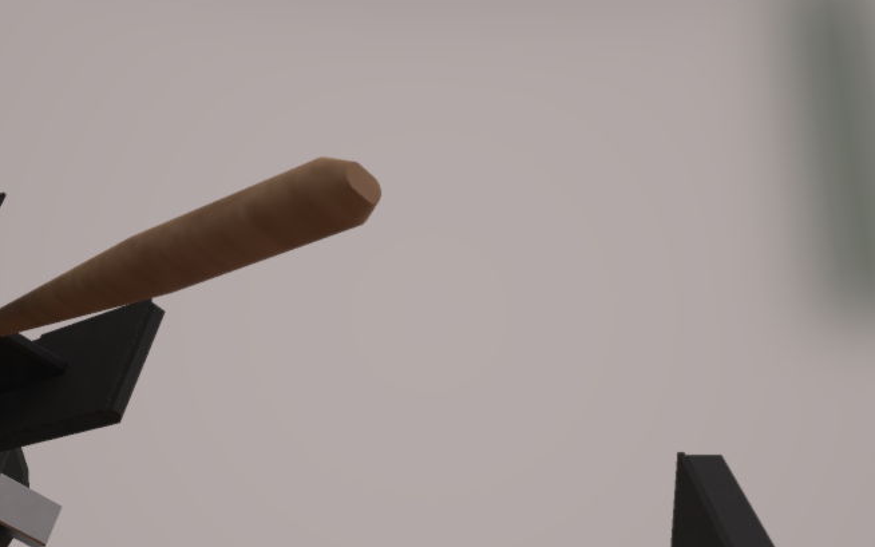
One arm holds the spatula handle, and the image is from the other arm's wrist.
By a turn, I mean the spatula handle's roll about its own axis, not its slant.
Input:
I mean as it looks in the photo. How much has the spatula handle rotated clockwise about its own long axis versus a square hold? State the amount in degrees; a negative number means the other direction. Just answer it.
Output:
-1
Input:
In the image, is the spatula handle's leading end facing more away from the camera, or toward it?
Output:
Toward
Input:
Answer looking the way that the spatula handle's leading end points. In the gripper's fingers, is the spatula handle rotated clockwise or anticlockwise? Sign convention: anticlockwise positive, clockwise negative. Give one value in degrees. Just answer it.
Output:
-1
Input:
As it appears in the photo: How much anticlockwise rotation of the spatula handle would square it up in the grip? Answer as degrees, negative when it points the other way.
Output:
-1
